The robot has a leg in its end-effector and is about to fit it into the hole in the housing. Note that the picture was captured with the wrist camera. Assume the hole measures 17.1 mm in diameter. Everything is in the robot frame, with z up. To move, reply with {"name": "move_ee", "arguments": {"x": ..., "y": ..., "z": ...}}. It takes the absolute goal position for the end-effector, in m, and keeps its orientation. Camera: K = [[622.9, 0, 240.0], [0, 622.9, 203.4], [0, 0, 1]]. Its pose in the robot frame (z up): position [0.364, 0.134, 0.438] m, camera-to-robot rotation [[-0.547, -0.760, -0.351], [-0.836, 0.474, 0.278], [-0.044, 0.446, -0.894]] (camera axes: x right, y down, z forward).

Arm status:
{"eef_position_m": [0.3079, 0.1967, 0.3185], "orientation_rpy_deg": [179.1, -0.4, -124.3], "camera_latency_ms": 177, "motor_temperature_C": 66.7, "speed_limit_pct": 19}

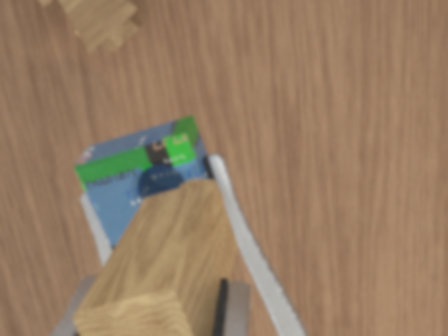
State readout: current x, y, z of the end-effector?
[0.3079, 0.1967, 0.3185]

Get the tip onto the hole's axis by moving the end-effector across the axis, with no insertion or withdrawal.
{"name": "move_ee", "arguments": {"x": 0.3129, "y": 0.2123, "z": 0.3185}}

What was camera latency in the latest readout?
177 ms
